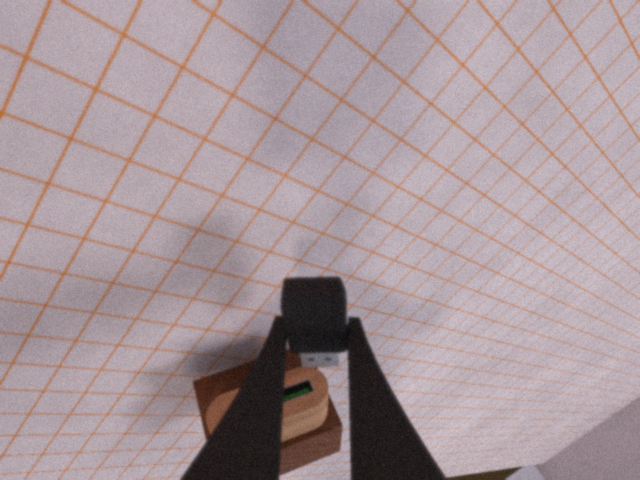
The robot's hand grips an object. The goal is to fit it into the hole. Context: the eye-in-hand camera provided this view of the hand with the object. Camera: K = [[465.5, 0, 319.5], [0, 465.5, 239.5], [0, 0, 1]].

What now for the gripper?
Swing the object's tail end 4° right and 6° away from the camera, pivoting on its tip. Roll it 22° counterclockwise, as seen from its tail end. Move the object 8.6 mm left. Then push it straight in.

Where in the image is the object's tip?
(320, 360)

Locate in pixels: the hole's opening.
(295, 391)

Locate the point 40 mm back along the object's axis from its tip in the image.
(312, 292)

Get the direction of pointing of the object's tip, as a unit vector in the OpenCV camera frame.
[0.05, 0.64, 0.77]

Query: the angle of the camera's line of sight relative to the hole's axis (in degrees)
28°

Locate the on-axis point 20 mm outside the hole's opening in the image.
(293, 360)

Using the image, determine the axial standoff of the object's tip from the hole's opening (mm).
20.1 mm

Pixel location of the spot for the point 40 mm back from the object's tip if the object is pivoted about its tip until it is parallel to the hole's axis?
(322, 279)

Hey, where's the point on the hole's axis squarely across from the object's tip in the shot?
(293, 360)

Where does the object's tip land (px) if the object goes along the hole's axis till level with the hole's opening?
(319, 391)

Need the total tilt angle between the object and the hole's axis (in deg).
7°
